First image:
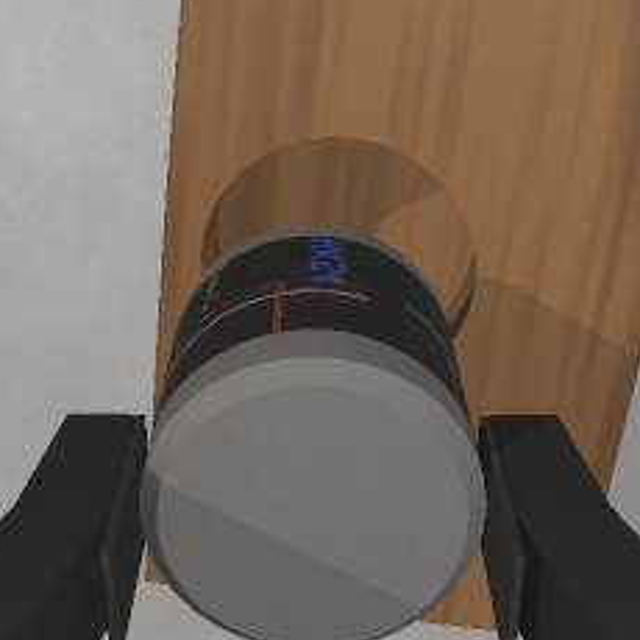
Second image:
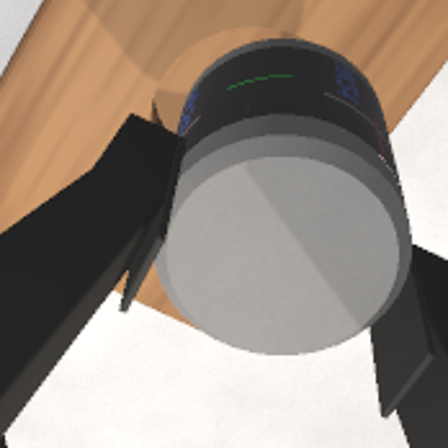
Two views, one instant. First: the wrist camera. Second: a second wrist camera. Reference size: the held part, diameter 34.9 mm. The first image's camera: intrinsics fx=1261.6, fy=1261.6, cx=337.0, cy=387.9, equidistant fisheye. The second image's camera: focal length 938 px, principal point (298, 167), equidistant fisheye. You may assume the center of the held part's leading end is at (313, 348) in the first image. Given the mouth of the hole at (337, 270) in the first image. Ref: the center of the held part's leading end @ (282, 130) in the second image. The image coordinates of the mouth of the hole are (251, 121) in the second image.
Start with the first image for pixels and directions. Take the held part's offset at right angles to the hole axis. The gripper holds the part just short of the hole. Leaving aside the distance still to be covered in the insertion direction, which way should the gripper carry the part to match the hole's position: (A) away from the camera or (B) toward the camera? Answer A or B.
B
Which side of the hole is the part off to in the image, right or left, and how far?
Left, 1 mm
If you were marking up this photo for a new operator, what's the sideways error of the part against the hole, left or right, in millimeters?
Left, 1 mm
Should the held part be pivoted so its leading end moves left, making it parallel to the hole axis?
No
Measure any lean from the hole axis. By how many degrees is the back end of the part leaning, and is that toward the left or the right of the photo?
5°, toward the right.
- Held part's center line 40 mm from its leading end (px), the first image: (312, 517)
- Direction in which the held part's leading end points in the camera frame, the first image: [-0.02, -0.45, 0.89]
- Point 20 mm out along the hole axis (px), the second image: (258, 175)
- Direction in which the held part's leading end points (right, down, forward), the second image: [-0.02, -0.45, 0.89]
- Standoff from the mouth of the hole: 12 mm
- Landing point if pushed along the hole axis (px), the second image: (276, 100)
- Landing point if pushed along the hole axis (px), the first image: (321, 310)
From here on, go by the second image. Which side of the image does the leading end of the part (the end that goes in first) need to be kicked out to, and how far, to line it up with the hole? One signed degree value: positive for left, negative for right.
4°
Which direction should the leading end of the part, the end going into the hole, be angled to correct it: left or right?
left
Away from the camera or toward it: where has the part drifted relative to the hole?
Toward it
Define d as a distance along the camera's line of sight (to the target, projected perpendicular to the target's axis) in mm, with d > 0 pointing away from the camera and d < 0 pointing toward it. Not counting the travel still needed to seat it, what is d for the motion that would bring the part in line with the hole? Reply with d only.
4
